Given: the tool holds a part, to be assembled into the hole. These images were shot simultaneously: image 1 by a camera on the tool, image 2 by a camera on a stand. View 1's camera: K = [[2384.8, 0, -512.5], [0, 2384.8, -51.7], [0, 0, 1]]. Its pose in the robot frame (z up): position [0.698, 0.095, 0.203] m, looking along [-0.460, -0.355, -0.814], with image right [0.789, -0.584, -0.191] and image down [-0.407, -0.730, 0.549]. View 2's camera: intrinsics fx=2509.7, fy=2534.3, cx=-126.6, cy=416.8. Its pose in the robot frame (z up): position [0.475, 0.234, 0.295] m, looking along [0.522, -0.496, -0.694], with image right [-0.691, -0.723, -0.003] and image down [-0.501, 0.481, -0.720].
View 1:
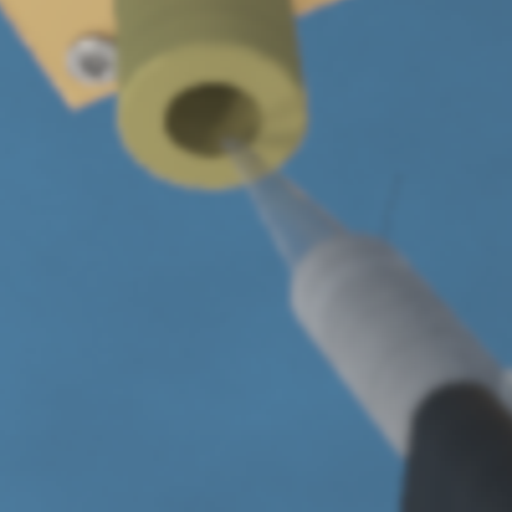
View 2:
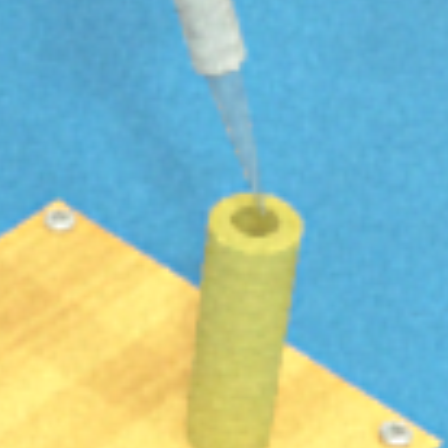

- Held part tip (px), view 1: [230, 141]
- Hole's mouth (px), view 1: [212, 120]
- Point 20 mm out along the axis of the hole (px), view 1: [228, 289]
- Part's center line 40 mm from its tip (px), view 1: [421, 373]
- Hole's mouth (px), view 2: [255, 220]
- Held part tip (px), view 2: [263, 211]
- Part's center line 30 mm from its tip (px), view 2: [215, 44]
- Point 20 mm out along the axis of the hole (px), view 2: [269, 115]
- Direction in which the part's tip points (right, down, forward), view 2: [0.32, 0.77, 0.55]
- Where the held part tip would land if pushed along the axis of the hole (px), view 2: [263, 213]
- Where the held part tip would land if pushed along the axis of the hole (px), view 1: [229, 138]
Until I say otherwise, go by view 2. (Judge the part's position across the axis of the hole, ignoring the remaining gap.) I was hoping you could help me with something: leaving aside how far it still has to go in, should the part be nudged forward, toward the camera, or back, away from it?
forward
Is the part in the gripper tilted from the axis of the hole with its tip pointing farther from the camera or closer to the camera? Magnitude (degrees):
Closer, 5°
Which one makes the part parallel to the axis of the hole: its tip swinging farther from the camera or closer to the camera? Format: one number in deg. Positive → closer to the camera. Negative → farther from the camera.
-5
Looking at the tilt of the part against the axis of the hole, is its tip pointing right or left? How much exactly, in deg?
Right, 20°
